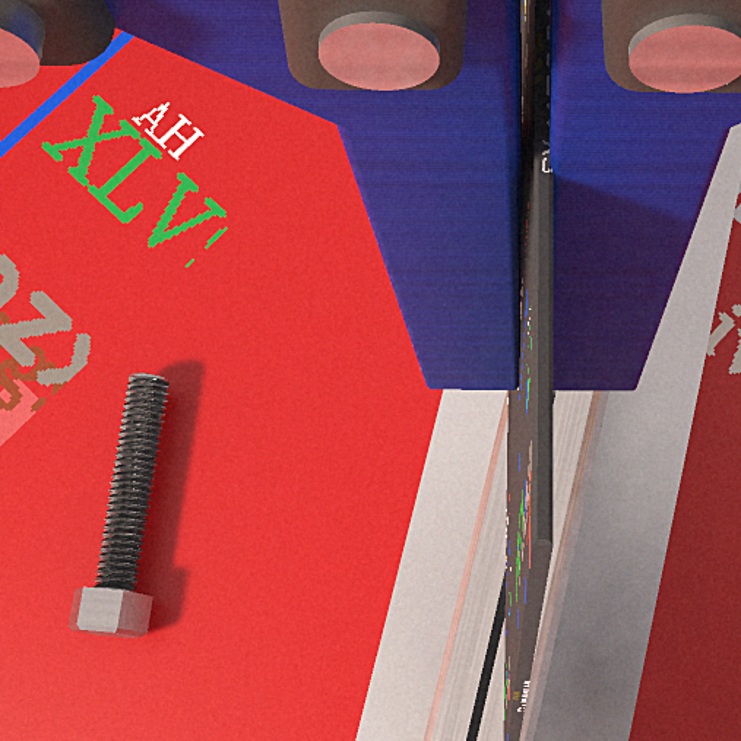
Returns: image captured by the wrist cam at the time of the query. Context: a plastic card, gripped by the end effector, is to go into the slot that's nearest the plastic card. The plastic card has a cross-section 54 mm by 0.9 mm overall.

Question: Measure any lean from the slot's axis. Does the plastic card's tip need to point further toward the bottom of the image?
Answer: No
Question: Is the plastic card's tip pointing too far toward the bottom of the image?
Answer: Yes
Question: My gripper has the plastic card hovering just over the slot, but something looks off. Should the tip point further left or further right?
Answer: Further right.
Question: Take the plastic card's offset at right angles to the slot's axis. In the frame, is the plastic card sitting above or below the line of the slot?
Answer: Above
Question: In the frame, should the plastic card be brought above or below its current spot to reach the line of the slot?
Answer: Below
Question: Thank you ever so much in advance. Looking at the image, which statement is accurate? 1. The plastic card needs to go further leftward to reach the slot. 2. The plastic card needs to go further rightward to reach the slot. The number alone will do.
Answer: 1
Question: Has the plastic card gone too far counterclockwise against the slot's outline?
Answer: Yes
